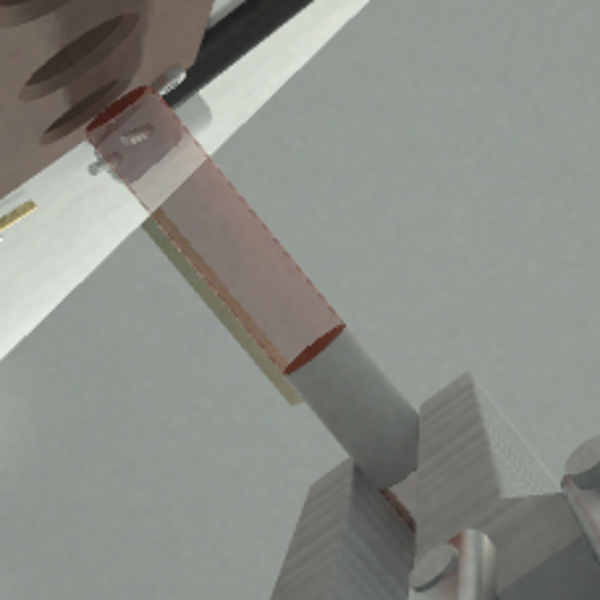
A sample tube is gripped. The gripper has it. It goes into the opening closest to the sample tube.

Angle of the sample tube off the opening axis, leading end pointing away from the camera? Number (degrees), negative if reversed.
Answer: 0
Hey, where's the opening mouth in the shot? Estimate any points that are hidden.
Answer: (85, 110)
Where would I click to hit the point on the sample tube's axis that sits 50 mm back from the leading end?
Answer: (373, 421)
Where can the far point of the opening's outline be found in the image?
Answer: (91, 117)
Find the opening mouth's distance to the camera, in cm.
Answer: 12.1 cm
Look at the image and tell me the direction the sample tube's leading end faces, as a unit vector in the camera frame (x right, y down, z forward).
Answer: [-0.61, -0.78, -0.15]
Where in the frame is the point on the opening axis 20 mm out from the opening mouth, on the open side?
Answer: (193, 241)
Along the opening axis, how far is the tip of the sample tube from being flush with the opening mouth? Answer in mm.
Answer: 1.9 mm
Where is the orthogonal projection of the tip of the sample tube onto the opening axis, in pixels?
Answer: (96, 123)
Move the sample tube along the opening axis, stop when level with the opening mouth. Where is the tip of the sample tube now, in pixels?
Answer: (106, 95)
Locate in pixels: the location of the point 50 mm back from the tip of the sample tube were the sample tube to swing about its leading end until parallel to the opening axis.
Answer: (373, 421)
